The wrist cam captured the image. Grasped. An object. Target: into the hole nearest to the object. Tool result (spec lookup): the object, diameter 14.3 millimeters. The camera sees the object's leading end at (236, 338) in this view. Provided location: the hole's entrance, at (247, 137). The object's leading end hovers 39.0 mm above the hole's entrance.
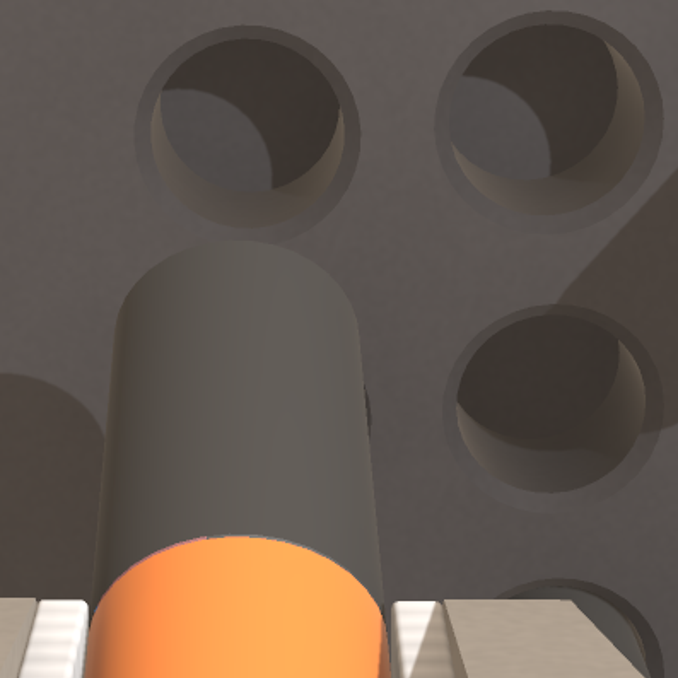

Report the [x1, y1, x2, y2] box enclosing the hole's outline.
[150, 41, 344, 231]
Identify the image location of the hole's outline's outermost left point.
(149, 137)
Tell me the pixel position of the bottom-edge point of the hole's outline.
(246, 232)
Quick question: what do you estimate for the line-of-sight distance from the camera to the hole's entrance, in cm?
15.2 cm
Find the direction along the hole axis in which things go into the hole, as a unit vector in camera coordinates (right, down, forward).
[0.03, -0.23, 0.97]
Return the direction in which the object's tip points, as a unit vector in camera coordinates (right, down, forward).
[0.00, -0.53, 0.85]
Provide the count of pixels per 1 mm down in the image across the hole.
12.7
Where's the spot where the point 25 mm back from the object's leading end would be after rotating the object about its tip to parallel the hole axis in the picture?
(224, 502)
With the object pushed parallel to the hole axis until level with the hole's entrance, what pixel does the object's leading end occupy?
(247, 187)
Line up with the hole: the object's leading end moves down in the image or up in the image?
Up
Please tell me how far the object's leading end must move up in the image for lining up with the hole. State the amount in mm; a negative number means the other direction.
3.9
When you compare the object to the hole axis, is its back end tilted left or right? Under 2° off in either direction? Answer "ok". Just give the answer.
ok
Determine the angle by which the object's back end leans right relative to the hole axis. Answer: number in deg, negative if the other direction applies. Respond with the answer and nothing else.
1
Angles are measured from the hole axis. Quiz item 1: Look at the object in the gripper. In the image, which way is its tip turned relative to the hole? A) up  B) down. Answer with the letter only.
A
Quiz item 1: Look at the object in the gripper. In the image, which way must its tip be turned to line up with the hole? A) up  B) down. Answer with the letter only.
B
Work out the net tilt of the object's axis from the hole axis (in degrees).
19°
